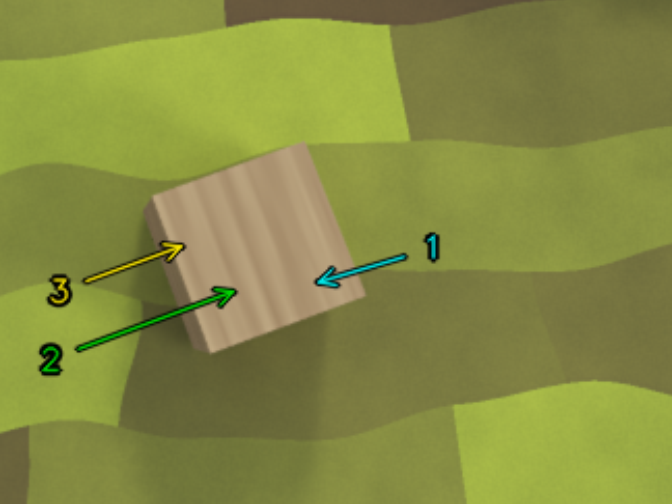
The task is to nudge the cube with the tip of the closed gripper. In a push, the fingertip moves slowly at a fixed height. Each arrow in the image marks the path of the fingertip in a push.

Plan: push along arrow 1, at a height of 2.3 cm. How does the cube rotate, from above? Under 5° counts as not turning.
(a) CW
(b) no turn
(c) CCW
a
